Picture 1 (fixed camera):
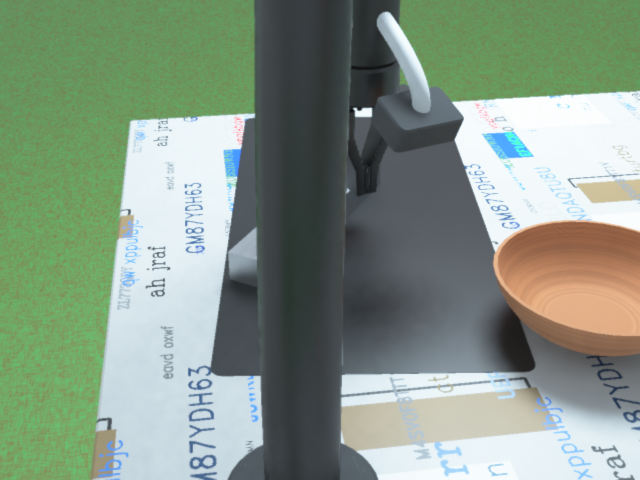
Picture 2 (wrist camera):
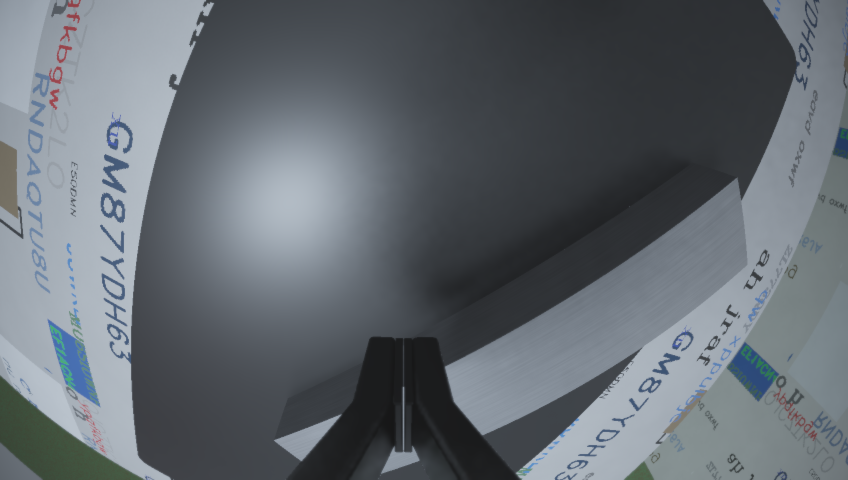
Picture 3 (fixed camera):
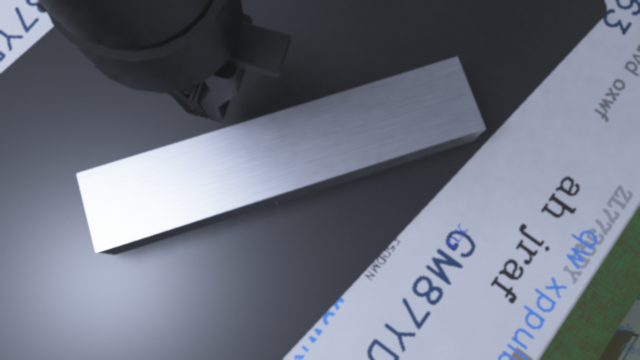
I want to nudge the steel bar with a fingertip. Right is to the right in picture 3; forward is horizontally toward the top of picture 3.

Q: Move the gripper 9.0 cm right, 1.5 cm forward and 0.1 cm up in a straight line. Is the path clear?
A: Yes.
